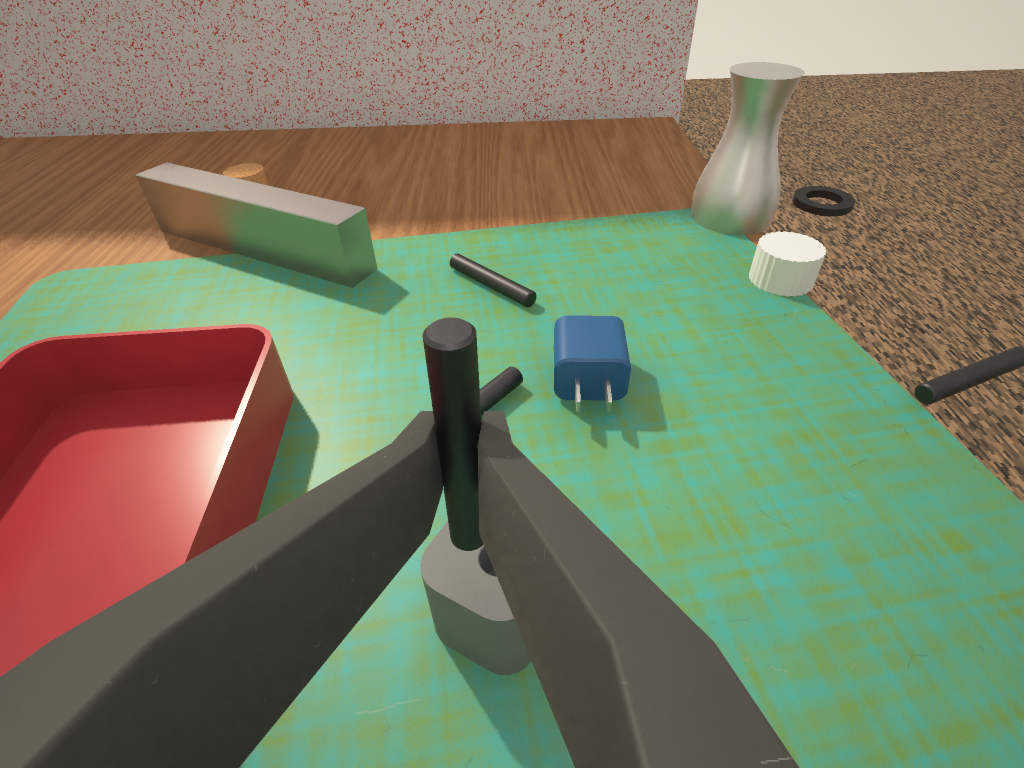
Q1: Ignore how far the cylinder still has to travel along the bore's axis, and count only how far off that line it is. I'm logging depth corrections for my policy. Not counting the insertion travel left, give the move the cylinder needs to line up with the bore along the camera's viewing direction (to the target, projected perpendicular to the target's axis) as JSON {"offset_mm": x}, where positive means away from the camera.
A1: {"offset_mm": 4.0}
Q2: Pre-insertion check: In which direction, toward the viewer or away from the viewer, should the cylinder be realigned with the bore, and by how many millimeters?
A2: Away from the viewer, 4.0 mm
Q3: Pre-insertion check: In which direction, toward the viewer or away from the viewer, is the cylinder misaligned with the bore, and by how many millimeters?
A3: Toward the viewer, 4.0 mm
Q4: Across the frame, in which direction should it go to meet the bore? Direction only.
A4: right
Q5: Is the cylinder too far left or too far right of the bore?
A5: left
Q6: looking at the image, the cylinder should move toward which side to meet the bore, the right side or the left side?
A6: the right side
